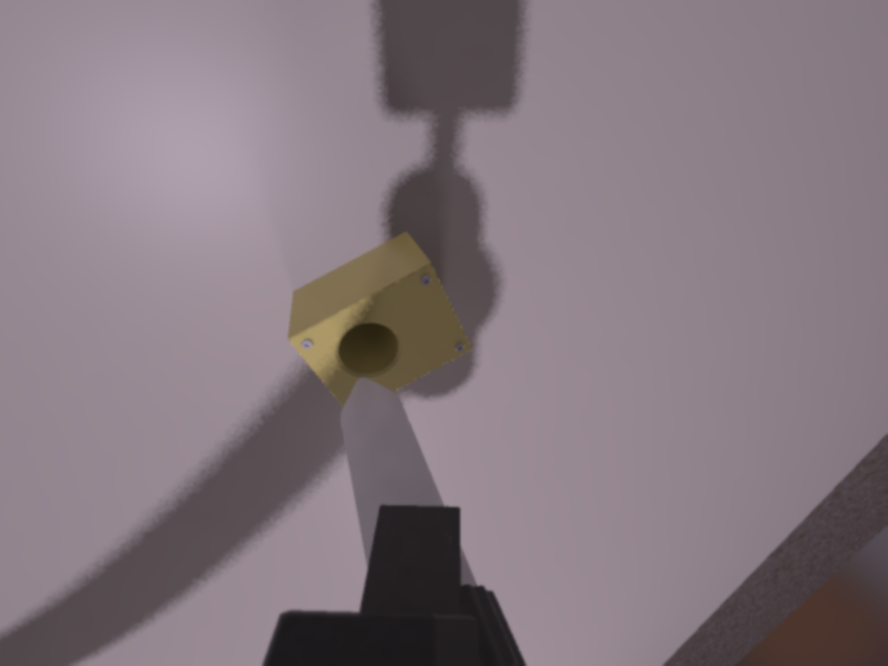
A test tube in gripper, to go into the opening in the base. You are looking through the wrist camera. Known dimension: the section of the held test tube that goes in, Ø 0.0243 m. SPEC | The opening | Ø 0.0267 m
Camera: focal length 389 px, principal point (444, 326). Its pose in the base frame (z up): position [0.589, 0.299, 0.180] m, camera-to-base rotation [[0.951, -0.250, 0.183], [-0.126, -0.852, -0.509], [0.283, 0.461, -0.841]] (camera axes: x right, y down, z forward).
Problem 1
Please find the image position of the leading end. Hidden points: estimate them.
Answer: (363, 383)
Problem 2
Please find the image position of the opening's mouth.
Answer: (369, 350)
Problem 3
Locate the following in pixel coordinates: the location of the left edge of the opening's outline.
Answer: (339, 357)
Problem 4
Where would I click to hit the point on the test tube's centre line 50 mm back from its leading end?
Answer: (388, 467)
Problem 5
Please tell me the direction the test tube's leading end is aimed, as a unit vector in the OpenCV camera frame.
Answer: [-0.34, -0.43, 0.84]
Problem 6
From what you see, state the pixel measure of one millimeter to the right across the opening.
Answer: 2.3
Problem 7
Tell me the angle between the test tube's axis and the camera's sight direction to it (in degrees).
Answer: 35 degrees
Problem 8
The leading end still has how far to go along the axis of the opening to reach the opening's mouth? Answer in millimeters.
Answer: 9.0 mm
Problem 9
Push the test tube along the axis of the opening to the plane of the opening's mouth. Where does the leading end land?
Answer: (361, 371)
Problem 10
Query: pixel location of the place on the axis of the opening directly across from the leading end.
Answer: (371, 361)
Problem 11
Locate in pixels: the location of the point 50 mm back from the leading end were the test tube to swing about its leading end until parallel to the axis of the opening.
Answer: (379, 471)
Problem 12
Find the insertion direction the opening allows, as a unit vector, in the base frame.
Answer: [0.00, 0.00, -1.00]
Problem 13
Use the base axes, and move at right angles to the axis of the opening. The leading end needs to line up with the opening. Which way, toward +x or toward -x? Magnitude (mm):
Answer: +x, 6.1 mm
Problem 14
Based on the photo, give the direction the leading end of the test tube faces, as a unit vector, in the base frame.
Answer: [-0.06, -0.01, -1.00]
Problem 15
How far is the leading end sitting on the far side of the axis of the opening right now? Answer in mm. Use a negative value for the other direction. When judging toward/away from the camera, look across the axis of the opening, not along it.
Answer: 10.1
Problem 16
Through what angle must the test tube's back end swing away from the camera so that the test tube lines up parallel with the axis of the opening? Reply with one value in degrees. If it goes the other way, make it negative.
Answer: 1
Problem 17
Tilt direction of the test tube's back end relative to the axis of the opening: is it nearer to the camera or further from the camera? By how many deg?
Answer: Nearer, 1 degree
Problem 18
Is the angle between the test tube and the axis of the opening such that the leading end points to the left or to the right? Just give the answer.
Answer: Left
